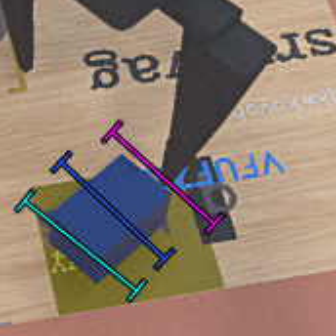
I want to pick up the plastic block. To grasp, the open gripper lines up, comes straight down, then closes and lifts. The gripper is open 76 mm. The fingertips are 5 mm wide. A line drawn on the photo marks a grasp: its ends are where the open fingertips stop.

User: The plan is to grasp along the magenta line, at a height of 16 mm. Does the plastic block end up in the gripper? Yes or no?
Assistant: No
